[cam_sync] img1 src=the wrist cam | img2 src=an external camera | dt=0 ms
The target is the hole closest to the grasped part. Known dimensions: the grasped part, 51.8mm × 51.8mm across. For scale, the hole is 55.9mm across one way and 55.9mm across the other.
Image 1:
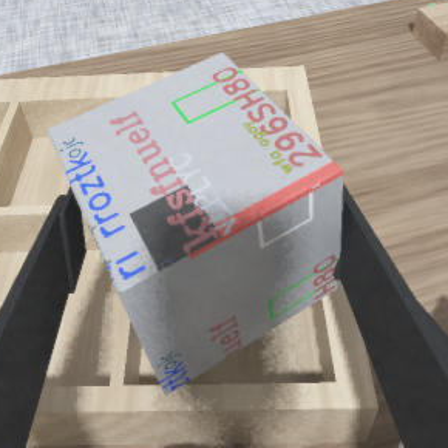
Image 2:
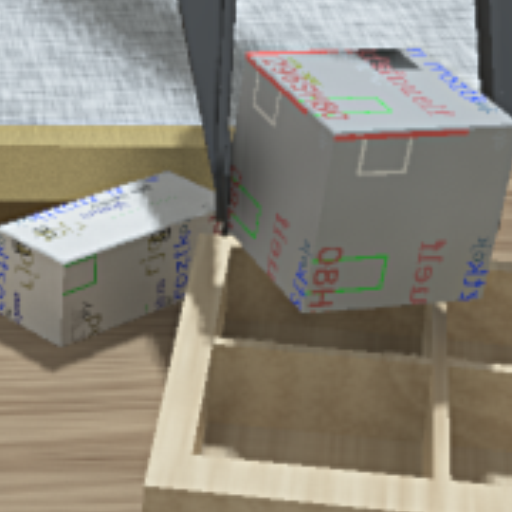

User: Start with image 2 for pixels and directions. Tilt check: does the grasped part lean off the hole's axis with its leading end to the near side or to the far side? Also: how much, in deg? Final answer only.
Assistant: 0.0°
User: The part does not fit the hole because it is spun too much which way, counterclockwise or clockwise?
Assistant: counterclockwise
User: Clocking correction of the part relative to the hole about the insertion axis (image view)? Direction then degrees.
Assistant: CW 28.4 deg
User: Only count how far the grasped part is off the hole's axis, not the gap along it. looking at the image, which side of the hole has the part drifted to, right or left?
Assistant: right
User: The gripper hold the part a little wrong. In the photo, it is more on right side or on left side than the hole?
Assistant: Right side
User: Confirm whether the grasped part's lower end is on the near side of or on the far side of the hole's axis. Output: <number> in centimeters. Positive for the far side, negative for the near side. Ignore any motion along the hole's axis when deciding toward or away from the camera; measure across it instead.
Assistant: -0.03
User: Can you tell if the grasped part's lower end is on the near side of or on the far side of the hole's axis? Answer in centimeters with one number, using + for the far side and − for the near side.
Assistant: -0.03
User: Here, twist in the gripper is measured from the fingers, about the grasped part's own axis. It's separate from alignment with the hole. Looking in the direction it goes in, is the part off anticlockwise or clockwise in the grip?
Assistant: anticlockwise
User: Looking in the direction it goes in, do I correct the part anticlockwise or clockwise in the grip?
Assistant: clockwise
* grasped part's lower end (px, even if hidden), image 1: (208, 262)
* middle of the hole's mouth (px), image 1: (225, 284)
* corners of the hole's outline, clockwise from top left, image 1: (142, 210), (306, 205), (336, 382), (122, 385)
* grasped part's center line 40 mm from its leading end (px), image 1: (187, 172)
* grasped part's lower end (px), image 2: (347, 261)
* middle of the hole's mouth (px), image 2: (326, 299)
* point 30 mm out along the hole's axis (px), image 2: (337, 195)
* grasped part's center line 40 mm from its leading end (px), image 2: (375, 120)
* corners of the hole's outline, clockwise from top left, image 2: (230, 245), (431, 264), (432, 358), (213, 337)
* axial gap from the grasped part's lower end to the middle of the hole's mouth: 1.18 cm
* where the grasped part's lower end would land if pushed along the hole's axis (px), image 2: (343, 301)
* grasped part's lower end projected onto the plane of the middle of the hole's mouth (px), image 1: (211, 283)
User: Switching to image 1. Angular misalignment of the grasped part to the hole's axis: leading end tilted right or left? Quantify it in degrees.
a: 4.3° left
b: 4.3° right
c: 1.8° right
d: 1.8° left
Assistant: b
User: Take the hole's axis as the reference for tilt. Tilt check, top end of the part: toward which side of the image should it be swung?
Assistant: Right
